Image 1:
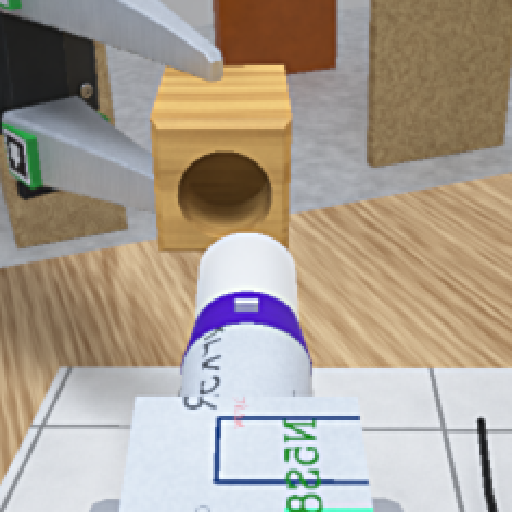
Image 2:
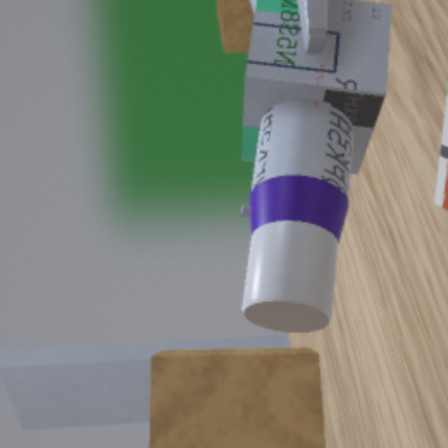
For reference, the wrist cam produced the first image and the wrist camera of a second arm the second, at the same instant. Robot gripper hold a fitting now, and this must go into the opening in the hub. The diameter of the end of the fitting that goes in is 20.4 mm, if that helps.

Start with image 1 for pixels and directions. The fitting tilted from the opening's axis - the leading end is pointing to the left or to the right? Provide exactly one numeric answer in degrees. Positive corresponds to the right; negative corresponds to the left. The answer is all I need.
0

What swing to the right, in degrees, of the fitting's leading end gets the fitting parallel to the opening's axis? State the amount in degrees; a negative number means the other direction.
0

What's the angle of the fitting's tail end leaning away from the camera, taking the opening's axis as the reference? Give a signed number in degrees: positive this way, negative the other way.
9

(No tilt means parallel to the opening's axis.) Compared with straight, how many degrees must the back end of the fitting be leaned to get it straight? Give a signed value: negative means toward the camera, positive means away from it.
-9°

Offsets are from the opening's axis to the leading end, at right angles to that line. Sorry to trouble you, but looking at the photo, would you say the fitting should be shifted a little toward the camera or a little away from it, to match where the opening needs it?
toward

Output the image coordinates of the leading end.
(247,270)

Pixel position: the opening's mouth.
(225,196)

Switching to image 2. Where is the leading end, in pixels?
(286,317)

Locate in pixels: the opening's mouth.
(239,368)

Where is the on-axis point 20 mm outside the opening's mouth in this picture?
(237,281)

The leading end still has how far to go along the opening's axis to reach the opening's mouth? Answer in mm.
13.1 mm

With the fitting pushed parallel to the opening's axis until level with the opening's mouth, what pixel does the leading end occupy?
(289,373)

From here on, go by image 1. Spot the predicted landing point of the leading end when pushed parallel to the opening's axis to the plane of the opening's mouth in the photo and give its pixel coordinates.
(247,241)

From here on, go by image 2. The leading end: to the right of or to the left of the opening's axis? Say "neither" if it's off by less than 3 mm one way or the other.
right

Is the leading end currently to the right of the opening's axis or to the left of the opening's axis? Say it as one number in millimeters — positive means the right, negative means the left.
10.7
